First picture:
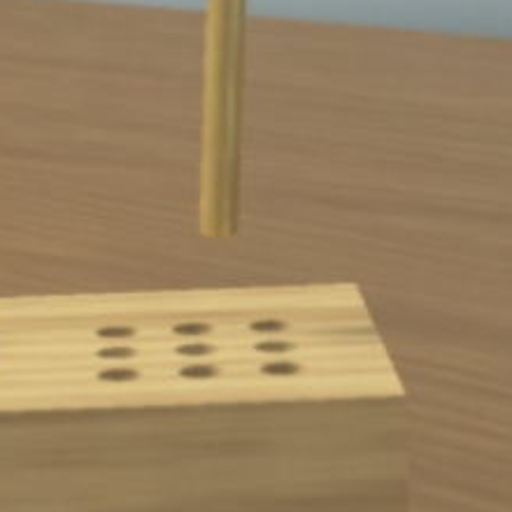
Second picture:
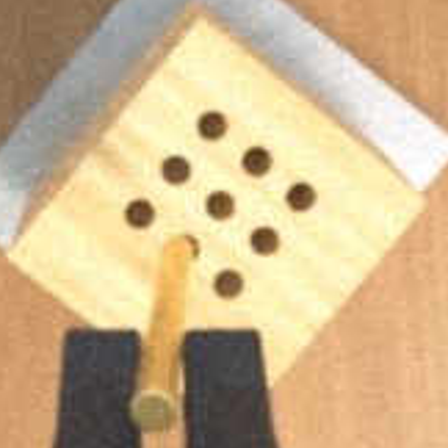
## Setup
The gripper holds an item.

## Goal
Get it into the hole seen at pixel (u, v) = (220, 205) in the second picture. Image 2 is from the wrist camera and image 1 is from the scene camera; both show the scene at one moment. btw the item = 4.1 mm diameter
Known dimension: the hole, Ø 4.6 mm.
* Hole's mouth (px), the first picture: (197, 349)
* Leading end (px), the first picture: (218, 234)
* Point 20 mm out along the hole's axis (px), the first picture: (189, 158)
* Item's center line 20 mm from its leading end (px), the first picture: (225, 44)
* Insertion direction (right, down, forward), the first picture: [0.05, 0.99, 0.16]
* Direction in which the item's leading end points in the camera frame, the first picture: [-0.02, 0.99, 0.14]
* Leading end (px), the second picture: (177, 249)
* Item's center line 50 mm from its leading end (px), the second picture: (157, 388)
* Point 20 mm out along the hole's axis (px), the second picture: (230, 246)
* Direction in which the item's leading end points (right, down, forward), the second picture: [0.07, -0.06, 1.00]
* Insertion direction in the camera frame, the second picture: [0.00, -0.09, 1.00]
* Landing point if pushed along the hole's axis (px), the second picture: (175, 227)
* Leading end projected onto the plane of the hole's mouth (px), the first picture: (222, 332)
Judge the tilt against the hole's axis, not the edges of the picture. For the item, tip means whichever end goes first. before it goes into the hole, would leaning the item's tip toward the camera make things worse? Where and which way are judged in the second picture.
no
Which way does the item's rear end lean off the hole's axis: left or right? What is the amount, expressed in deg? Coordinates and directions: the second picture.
Left, 3°
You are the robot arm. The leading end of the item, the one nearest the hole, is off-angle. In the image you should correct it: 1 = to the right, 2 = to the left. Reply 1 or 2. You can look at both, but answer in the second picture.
2
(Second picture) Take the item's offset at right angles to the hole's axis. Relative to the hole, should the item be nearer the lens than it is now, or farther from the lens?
Nearer
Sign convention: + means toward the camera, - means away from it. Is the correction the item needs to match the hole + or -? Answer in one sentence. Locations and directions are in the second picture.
The correction is +.
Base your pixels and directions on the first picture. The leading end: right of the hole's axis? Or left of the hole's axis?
Right
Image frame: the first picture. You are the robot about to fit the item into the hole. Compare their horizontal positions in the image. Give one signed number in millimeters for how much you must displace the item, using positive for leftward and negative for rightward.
+2.7 mm
